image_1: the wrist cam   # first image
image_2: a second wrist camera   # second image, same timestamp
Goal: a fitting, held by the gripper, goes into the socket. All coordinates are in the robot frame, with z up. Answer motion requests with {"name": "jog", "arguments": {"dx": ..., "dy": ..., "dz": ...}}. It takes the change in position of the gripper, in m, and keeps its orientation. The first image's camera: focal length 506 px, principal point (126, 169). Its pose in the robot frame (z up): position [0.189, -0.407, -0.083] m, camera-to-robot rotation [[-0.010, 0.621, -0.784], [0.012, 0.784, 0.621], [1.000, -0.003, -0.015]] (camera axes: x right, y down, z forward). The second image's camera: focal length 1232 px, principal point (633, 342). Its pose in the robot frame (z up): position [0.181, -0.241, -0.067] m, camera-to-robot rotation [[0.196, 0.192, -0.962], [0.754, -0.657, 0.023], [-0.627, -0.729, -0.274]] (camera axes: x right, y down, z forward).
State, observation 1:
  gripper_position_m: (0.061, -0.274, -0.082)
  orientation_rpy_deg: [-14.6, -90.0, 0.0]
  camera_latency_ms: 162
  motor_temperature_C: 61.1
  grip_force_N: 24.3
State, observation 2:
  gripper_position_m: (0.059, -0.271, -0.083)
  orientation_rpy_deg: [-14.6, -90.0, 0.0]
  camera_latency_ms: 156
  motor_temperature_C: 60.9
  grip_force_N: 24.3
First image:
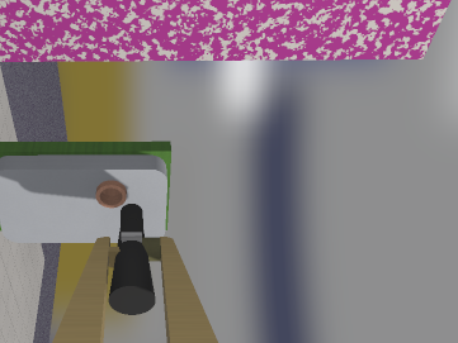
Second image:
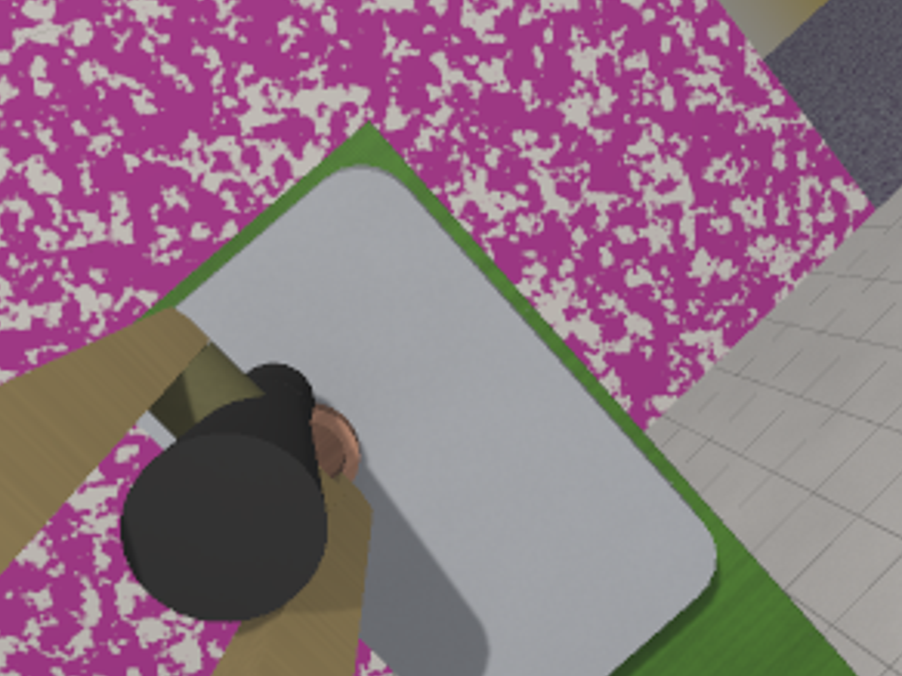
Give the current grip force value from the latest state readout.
24.3 N
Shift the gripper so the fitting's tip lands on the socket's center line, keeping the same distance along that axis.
{"name": "jog", "arguments": {"dx": 0.000, "dy": -0.003, "dz": -0.008}}
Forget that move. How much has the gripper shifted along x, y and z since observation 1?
(-0.002, 0.003, -0.001)
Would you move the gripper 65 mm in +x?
{"name": "jog", "arguments": {"dx": 0.065, "dy": 0.000, "dz": 0.000}}
